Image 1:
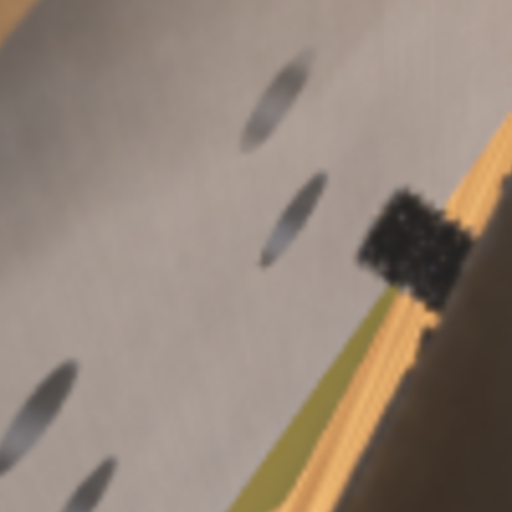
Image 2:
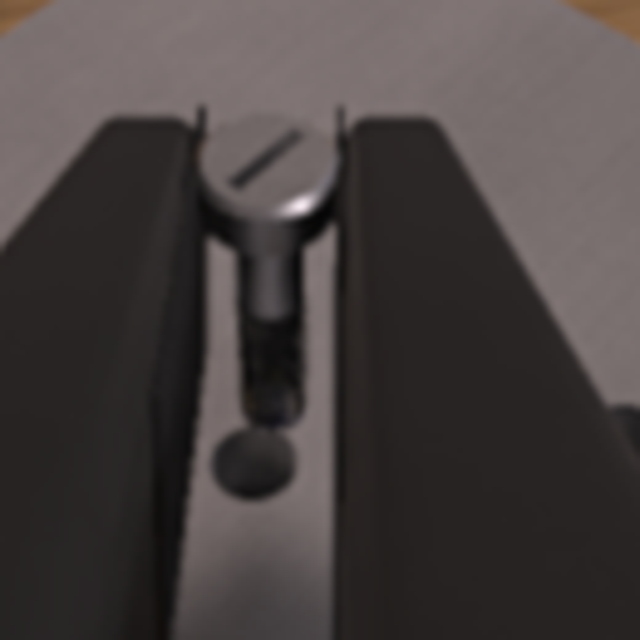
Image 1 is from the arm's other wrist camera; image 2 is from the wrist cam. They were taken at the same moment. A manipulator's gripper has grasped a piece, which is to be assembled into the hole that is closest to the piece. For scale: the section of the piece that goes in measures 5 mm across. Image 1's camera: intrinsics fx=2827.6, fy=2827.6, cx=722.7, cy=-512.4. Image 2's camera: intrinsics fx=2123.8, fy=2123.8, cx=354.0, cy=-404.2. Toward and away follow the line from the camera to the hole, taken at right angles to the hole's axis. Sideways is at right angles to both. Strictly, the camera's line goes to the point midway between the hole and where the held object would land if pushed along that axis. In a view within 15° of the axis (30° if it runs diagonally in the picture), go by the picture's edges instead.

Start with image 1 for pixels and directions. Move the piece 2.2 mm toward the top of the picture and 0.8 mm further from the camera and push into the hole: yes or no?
Yes. It's already straight, so go ahead.
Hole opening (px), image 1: (277, 101)
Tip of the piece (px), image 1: (379, 222)
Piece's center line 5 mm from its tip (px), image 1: (458, 275)
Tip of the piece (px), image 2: (273, 406)
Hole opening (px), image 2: (254, 463)
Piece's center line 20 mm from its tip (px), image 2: (267, 204)
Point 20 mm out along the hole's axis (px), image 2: (247, 273)
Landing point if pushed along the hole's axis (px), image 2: (275, 483)
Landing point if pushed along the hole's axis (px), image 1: (249, 135)
